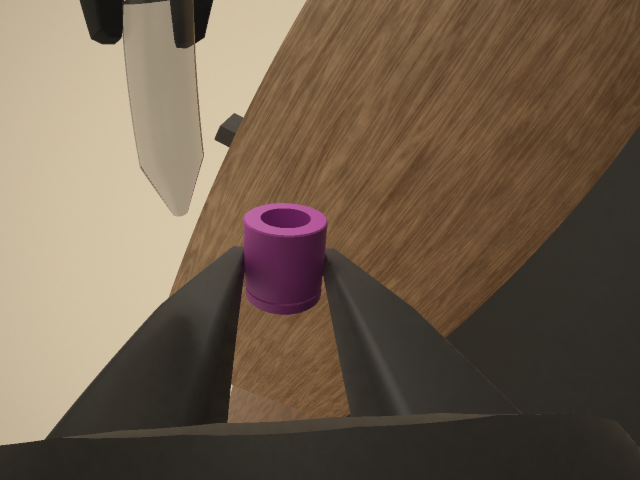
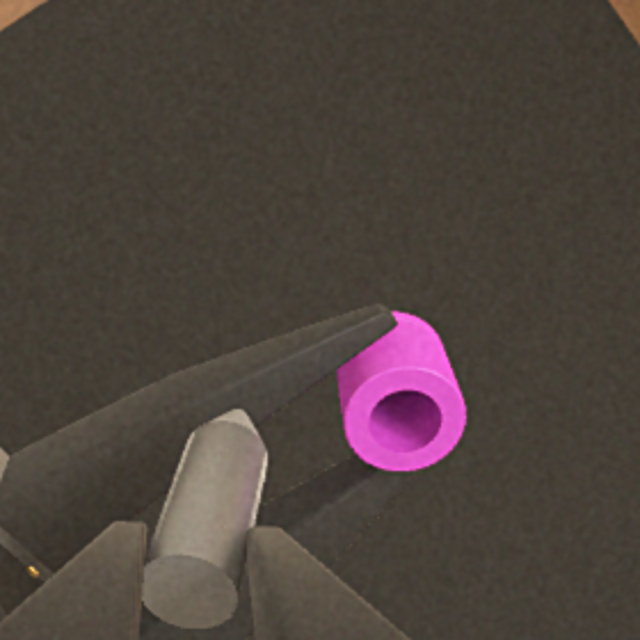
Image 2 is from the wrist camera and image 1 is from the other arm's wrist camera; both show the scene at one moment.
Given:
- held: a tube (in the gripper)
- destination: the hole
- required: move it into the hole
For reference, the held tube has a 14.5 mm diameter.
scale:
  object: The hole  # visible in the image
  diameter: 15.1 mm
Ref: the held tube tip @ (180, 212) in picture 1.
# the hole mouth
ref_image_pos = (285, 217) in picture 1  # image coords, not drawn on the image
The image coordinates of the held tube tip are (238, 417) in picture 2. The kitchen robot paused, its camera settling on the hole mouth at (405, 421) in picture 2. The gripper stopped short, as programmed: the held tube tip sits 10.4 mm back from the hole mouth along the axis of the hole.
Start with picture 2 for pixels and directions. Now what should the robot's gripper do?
Tilt the tube's tail end 7° to the right, pivoting on its leading end. Move the tube 32.3 mm to the right and 11.4 mm further from the camera. Then slide it straight in.

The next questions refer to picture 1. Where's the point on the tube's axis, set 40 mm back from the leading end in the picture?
(158, 34)

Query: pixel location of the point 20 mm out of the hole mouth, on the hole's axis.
(288, 151)

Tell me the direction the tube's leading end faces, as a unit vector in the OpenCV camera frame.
[-0.02, 0.84, 0.54]

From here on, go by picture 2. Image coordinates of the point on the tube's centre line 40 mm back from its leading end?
(197, 558)

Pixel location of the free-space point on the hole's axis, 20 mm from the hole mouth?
(419, 478)

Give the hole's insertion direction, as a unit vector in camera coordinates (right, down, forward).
[-0.03, -0.62, 0.78]

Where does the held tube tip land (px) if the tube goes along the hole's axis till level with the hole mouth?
(239, 390)

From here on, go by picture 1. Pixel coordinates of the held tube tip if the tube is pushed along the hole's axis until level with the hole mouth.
(184, 252)

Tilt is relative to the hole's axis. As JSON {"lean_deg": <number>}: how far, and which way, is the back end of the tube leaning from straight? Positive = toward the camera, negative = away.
{"lean_deg": 5}

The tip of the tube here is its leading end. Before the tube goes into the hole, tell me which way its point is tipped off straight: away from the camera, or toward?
Away

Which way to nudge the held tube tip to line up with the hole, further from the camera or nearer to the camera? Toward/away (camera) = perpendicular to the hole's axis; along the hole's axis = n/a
Further

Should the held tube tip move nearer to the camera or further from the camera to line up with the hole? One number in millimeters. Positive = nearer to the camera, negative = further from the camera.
-20.1
